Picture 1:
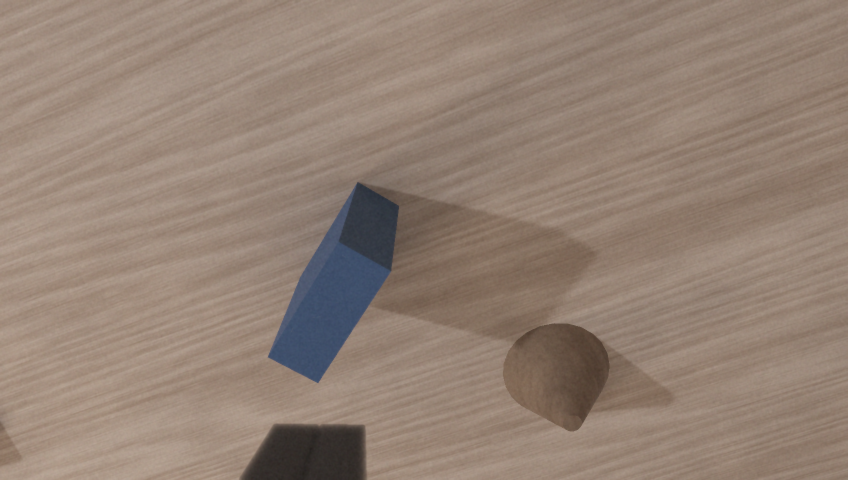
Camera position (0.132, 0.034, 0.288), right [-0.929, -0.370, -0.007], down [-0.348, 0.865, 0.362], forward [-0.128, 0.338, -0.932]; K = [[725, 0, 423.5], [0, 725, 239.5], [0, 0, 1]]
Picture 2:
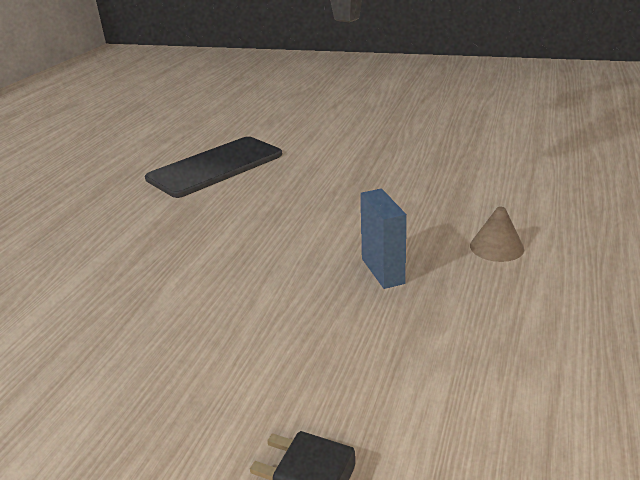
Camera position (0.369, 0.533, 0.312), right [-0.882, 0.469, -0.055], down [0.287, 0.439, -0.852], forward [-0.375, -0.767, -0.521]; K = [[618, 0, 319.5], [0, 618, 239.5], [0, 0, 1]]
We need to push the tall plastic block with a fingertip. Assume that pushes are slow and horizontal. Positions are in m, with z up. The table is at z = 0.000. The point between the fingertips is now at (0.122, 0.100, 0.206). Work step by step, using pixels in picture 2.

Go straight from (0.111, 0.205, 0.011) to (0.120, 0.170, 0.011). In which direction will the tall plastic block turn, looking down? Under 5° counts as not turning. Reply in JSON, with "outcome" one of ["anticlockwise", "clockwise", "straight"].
Center of mass: (382, 238)
Path: (430, 286) to (397, 269)
Looking along the push, its line passes 0.002 m left of the center of mass.
That leaves almost no lever to turn it.
Answer: {"outcome": "straight"}
